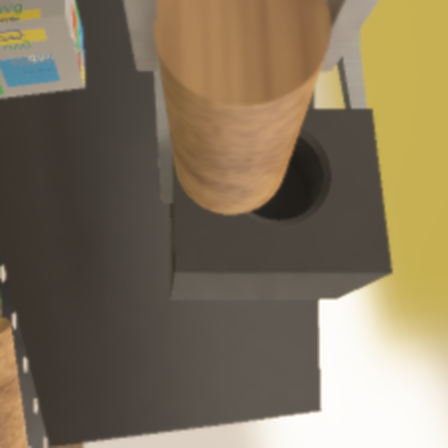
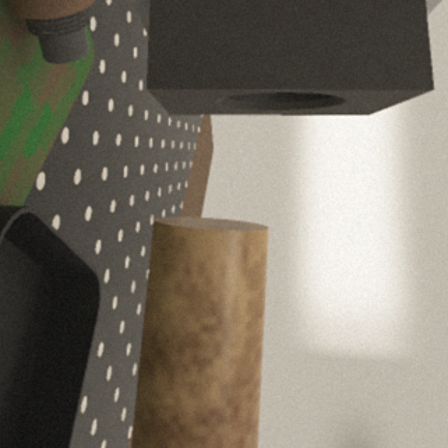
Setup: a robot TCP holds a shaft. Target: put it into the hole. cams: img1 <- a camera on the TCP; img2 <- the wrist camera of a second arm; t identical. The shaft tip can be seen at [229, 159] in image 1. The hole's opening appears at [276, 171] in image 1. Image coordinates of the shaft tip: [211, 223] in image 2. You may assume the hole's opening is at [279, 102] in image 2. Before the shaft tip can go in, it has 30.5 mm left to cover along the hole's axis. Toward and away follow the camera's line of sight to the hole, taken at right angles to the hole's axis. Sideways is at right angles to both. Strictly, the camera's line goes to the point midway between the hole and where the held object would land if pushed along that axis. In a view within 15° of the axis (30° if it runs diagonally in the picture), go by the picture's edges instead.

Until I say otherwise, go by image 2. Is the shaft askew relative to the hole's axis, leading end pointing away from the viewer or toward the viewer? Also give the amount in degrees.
0°
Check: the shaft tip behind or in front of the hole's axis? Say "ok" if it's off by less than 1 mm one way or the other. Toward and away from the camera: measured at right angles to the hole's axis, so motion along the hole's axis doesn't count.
behind
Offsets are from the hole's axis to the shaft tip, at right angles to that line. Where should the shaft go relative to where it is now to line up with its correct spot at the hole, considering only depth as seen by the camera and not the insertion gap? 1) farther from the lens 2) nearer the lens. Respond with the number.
2
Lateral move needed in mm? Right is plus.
17.9 mm
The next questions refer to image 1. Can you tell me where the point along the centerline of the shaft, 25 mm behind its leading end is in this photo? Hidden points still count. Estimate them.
[232, 129]
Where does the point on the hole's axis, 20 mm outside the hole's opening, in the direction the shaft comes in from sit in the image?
[287, 152]
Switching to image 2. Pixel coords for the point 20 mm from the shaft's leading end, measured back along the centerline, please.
[205, 307]
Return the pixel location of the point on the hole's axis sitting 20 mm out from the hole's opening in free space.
[281, 181]
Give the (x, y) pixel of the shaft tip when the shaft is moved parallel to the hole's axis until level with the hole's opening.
[212, 104]
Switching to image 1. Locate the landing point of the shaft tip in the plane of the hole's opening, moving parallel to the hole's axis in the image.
[220, 188]
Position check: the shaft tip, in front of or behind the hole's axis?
in front
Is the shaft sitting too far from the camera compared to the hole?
No
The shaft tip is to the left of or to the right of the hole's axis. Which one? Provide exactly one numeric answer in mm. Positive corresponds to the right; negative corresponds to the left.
-13.6
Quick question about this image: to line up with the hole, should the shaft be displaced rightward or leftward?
It should be displaced rightward.
